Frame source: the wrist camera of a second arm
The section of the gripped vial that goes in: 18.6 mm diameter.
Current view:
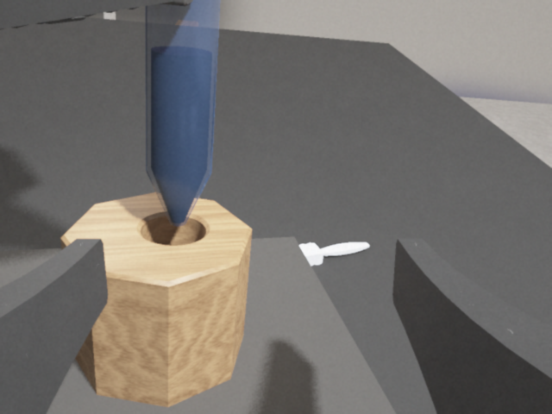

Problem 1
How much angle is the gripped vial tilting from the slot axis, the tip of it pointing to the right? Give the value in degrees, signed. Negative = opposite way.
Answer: -1
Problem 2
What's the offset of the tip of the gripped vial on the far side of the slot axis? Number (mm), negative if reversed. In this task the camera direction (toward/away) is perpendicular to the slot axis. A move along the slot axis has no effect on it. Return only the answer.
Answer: 1
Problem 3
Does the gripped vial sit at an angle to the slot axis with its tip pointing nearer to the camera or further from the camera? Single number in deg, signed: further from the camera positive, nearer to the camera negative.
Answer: -2
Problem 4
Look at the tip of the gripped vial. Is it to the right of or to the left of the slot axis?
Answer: Right
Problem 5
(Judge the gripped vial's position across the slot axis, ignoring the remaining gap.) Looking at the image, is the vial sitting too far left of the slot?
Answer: No
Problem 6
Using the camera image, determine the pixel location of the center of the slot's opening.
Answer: (173, 227)
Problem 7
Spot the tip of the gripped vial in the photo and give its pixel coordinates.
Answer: (177, 222)
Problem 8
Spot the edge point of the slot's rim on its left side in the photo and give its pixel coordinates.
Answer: (140, 227)
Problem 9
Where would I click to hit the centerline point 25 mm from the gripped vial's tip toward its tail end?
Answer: (179, 142)
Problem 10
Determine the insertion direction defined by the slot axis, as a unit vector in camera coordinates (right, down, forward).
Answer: [-0.09, 0.89, 0.44]
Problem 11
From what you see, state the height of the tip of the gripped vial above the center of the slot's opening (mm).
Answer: 1
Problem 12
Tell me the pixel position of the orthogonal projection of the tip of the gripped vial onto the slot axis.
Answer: (173, 224)
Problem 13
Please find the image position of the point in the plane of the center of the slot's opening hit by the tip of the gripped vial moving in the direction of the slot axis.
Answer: (177, 226)
